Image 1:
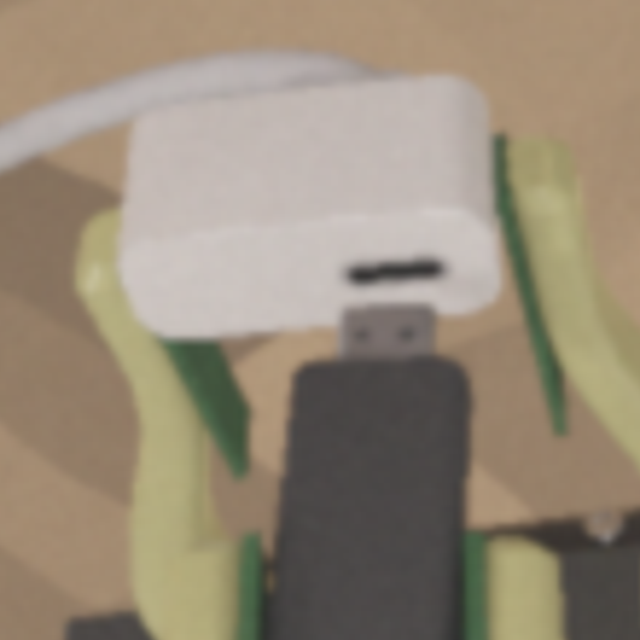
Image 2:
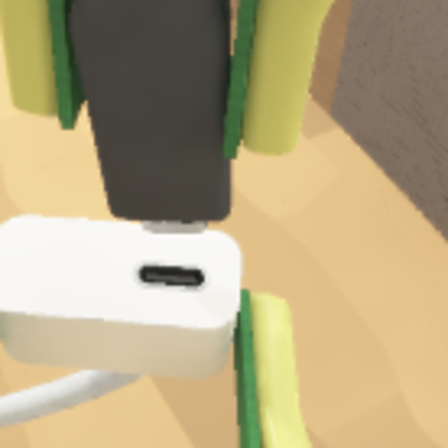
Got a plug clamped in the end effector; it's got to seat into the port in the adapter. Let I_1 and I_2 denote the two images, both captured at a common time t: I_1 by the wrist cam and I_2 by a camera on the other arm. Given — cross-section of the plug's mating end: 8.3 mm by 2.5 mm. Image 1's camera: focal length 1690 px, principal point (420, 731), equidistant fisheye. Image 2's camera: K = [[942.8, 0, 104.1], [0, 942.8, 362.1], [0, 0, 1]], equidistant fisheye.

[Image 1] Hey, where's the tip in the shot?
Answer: (388, 310)
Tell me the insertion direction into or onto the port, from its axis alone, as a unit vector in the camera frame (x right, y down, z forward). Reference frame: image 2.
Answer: [0.03, 0.41, 0.91]
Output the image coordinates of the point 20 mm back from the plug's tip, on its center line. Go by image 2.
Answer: (164, 130)
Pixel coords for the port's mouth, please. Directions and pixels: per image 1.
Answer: (394, 271)
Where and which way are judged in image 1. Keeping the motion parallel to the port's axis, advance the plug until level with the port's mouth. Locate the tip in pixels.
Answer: (388, 248)
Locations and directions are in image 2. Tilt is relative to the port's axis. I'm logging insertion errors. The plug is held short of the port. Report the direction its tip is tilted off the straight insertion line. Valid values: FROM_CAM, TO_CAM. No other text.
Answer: FROM_CAM
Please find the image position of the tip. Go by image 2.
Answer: (173, 226)
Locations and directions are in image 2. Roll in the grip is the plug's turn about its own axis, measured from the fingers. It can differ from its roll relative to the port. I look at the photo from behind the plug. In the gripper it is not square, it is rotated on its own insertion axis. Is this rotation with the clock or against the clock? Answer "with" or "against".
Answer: against
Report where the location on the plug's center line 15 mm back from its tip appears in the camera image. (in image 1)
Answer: (377, 466)
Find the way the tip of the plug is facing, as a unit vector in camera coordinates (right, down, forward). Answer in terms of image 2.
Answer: [0.12, 0.38, 0.92]
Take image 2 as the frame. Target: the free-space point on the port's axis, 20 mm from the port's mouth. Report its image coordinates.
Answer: (176, 187)
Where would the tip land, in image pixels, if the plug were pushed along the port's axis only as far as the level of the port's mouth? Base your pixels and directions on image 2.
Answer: (172, 253)
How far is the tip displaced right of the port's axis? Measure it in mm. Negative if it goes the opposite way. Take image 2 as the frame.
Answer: 0.0
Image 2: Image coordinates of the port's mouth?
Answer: (171, 275)
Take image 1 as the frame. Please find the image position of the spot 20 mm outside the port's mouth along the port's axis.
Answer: (397, 466)
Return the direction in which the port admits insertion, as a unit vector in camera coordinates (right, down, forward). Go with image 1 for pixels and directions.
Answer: [-0.02, -0.92, 0.38]
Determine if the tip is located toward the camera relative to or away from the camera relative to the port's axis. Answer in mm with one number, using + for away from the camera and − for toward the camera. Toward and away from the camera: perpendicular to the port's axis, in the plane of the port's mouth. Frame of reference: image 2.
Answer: +3.3
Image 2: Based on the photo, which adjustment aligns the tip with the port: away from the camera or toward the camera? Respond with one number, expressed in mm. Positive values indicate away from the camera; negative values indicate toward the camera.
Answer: -3.3
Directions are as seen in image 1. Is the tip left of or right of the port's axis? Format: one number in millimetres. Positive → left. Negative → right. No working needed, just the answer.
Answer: +0.5
